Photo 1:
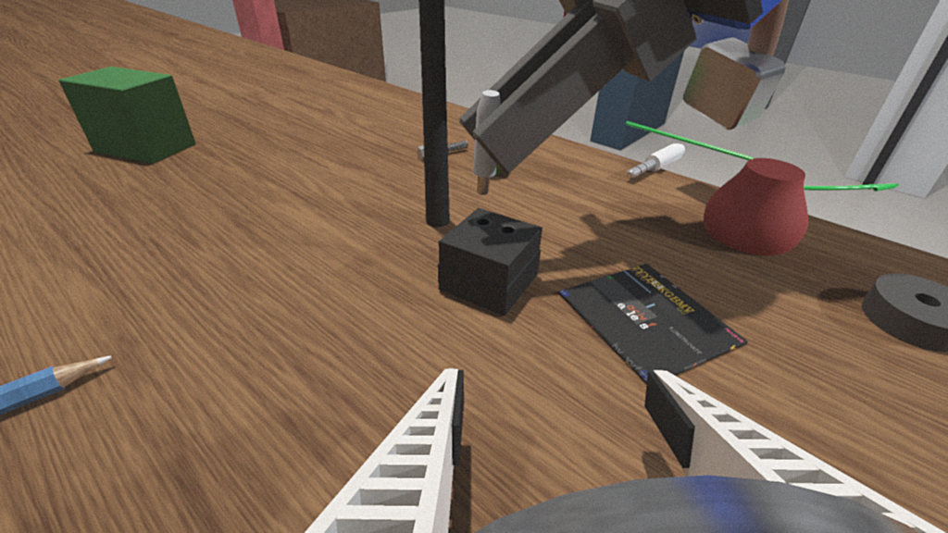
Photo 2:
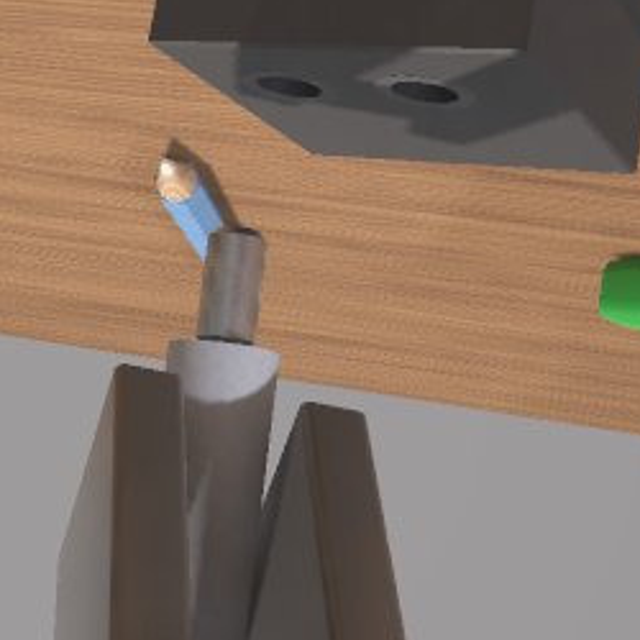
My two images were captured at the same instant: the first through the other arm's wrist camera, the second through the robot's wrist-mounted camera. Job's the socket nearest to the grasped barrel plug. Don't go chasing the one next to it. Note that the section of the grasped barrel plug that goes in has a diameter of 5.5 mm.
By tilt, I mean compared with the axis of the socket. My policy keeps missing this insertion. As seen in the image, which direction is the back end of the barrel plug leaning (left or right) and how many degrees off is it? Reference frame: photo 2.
Right, 3 degrees
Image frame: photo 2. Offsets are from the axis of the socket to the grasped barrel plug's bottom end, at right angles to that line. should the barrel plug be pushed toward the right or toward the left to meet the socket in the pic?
toward the right
